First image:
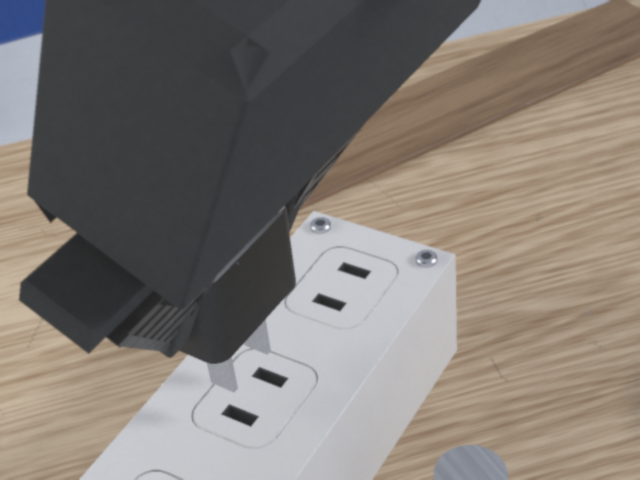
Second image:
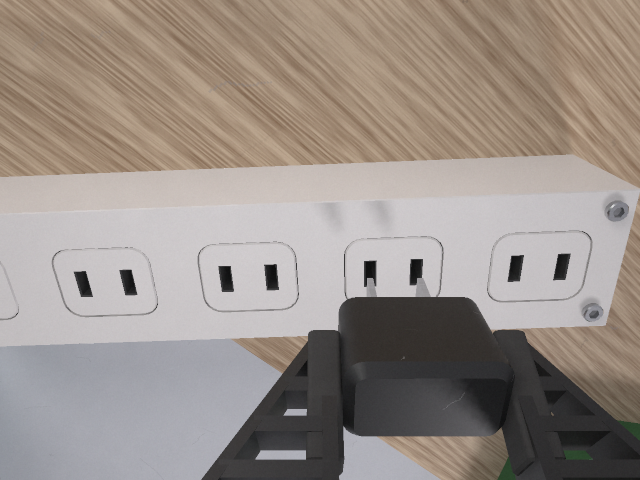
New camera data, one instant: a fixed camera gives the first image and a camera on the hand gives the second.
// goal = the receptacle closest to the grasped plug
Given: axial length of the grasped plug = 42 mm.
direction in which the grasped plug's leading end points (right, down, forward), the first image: [0.09, 0.75, 0.65]
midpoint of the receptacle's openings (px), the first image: (255, 396)
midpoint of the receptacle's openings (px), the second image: (393, 273)
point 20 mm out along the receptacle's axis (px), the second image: (405, 313)
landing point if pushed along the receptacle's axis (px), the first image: (247, 397)
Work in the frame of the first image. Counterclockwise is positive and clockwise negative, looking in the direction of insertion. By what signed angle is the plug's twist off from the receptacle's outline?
-2°
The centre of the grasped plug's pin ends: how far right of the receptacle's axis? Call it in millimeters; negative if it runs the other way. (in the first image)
-1.8
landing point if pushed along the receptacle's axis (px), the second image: (388, 269)
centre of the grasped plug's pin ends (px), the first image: (241, 367)
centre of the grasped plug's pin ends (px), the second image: (394, 288)
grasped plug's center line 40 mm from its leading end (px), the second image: (426, 401)
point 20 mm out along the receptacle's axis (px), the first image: (243, 334)
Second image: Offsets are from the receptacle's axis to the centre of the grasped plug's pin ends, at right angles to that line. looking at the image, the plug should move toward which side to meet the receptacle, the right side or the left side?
the right side
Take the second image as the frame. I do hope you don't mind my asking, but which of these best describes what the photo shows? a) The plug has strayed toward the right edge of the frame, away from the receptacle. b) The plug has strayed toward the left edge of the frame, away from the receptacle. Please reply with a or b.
b
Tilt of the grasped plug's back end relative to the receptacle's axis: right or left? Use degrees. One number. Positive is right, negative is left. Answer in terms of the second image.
0
